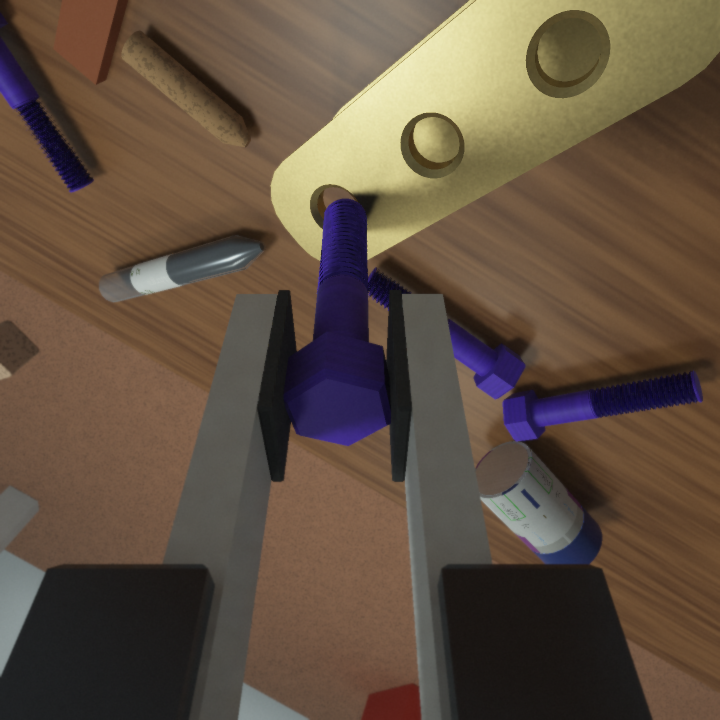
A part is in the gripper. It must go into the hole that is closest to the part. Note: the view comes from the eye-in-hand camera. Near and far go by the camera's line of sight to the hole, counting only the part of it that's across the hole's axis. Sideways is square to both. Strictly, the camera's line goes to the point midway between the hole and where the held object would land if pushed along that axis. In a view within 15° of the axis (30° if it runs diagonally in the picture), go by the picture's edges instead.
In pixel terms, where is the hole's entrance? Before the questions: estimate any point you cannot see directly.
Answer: (335, 211)
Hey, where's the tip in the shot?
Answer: (345, 217)
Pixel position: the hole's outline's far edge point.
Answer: (324, 225)
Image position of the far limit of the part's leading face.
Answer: (334, 232)
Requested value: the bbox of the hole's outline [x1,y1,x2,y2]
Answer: [315, 189, 356, 231]
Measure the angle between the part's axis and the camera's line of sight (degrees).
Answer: 29 deg
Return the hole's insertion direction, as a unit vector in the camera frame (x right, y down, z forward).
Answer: [0.35, -0.65, 0.67]
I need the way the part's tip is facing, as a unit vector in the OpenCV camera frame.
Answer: [0.00, -0.69, 0.73]
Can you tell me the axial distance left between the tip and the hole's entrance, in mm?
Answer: 2 mm
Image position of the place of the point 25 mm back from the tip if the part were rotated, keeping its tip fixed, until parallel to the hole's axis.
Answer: (308, 265)
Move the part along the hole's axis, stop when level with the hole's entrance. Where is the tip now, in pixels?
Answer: (348, 213)
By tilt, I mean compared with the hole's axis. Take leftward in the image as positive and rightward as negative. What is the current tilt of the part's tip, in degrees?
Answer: 16°
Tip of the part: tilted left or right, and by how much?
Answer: Left by 16°
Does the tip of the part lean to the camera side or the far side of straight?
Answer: It leans to the far side, by 13°.
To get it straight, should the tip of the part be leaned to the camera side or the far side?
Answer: Lean it 13° to the camera side.
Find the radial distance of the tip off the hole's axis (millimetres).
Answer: 4 mm
